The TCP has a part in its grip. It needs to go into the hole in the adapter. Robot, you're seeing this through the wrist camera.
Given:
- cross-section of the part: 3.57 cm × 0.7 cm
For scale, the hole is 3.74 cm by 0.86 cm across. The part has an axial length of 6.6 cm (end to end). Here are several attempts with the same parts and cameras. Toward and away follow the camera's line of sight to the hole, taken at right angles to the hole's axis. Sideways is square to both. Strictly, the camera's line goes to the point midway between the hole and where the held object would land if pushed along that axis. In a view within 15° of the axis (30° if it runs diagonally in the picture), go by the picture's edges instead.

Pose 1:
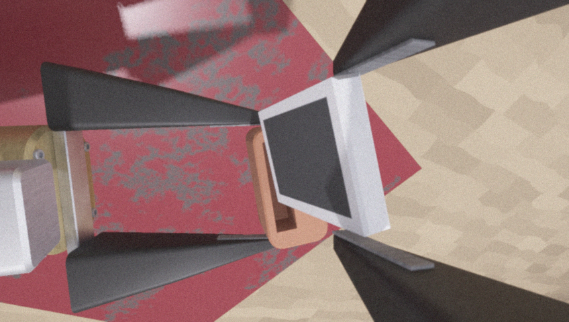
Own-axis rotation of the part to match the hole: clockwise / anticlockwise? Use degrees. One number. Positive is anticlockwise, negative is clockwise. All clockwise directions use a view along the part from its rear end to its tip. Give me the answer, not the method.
-3

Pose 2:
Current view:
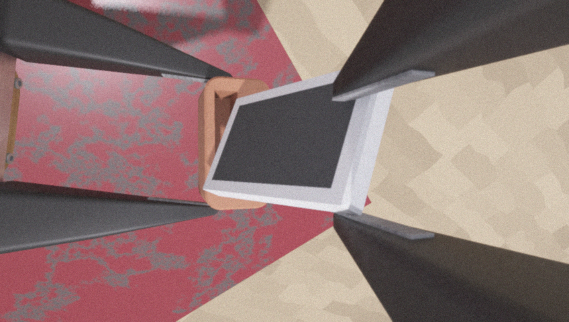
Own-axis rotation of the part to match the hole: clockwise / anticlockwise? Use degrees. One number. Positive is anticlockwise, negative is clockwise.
23

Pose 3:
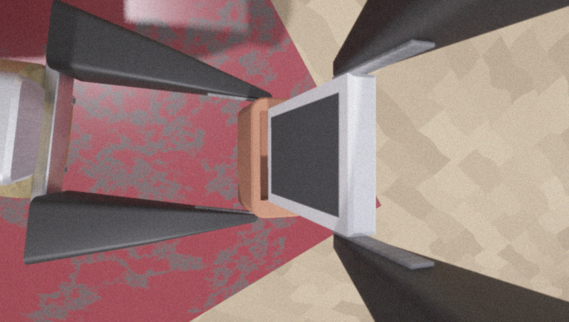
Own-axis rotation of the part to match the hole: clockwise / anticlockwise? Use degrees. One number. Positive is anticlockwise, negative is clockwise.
0

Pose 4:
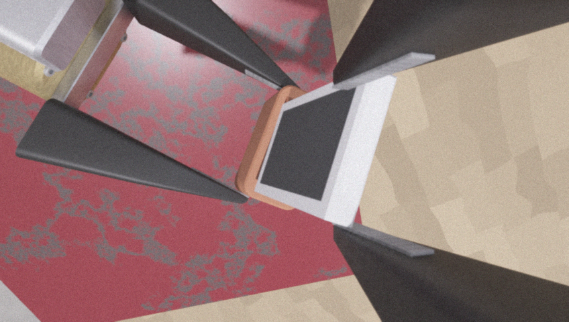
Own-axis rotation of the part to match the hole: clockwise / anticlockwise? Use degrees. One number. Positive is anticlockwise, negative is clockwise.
-3

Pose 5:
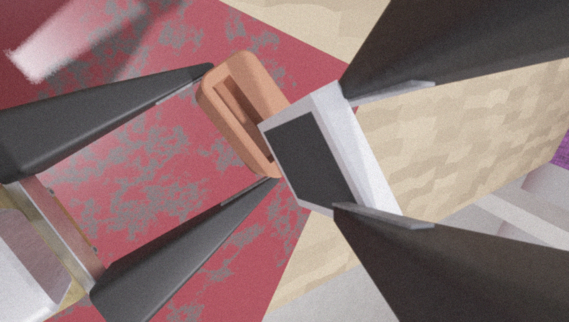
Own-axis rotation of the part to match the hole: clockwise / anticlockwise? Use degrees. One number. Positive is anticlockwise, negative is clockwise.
11

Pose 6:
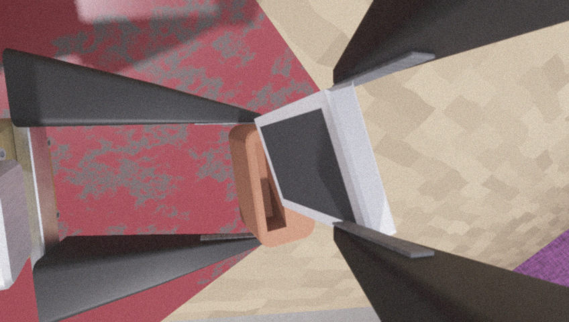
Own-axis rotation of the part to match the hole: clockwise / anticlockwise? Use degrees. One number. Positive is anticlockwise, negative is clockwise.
-9

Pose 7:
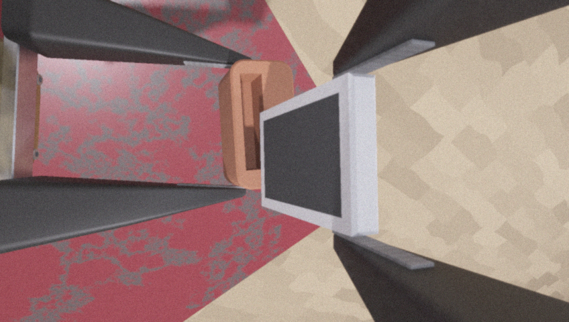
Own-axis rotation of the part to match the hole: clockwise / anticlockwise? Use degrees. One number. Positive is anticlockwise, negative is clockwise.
3

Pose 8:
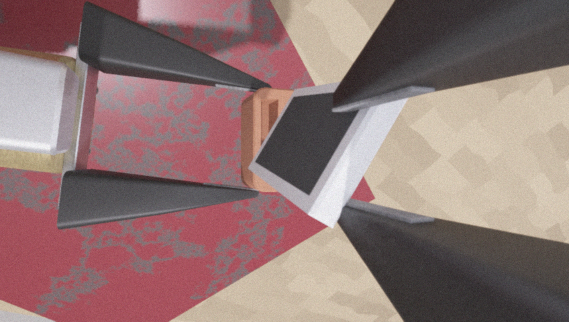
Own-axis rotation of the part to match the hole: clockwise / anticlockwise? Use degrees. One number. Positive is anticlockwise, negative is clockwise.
30
